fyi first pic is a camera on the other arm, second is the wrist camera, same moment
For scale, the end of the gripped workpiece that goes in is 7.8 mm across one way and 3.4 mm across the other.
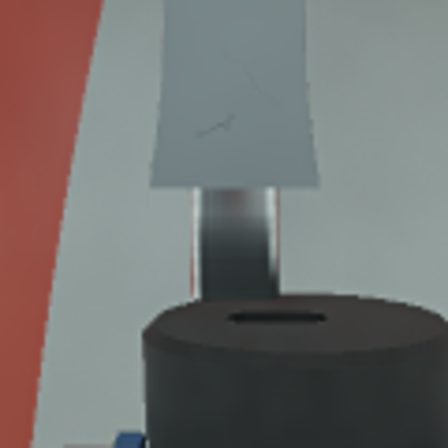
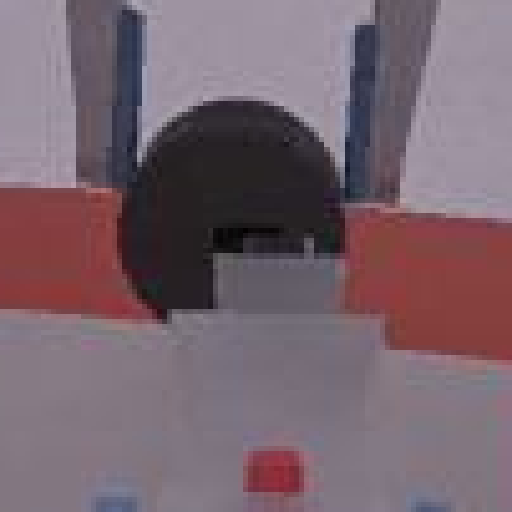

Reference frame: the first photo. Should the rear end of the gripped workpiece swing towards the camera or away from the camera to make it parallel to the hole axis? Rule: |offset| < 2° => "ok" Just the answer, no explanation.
ok
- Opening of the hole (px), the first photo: (276, 317)
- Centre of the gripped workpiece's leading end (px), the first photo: (235, 297)
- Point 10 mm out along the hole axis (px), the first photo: (277, 204)
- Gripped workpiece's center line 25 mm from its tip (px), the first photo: (234, 12)
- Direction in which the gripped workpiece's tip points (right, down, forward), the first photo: [-0.01, 0.95, 0.30]
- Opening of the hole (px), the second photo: (248, 243)
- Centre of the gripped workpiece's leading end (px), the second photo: (278, 248)
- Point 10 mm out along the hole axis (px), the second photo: (245, 271)
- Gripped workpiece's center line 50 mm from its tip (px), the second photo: (274, 450)
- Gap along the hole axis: 1.8 mm
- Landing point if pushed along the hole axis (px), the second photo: (278, 243)
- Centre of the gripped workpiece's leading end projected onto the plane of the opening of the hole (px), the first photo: (235, 317)

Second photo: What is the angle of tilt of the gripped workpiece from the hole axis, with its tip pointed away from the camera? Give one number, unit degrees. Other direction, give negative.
0.0

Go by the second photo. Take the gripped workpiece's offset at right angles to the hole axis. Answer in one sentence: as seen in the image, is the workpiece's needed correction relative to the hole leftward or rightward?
Its needed correction is leftward.
